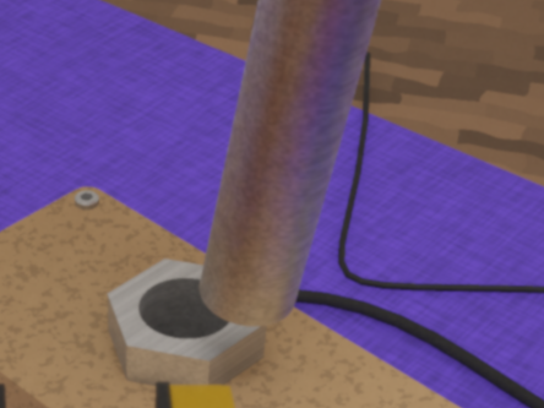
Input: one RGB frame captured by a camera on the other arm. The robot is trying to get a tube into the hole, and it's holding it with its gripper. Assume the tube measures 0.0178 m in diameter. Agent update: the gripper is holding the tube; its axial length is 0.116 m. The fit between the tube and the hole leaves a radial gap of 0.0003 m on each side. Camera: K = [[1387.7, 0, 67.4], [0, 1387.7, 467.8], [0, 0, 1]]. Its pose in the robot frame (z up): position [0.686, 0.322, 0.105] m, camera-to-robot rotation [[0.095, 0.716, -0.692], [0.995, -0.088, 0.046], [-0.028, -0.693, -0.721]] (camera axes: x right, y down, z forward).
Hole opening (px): [186, 307]
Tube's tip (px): [247, 292]
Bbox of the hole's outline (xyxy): [138, 278, 233, 338]
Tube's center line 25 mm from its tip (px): [273, 184]
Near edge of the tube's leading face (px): [245, 326]
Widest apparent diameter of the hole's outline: 95 px
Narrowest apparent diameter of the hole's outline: 61 px
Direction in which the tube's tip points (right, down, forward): [-0.08, 0.63, 0.77]
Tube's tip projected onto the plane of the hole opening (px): [244, 329]
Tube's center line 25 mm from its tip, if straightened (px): [256, 177]
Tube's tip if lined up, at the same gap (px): [187, 270]

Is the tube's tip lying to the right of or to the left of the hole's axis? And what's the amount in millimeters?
11.2 mm right

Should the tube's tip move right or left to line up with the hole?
Left

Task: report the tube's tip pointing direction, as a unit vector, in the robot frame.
[-0.09, -0.10, -0.99]

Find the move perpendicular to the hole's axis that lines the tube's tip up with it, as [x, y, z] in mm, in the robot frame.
[-7.8, -9.8, 0.0]

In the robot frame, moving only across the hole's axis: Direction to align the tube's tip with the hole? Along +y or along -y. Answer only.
-y

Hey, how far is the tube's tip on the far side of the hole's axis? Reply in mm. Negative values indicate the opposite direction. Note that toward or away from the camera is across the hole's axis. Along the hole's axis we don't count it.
-5.6

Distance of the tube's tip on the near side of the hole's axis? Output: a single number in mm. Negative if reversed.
+5.6

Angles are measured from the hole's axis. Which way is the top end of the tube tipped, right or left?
It's tipped right.

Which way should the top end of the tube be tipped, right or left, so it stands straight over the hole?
It should be tipped left.

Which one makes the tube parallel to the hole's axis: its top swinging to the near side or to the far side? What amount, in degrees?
4 deg to the far side

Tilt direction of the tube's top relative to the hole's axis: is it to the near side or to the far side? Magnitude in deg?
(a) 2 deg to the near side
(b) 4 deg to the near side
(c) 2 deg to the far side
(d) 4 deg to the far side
b
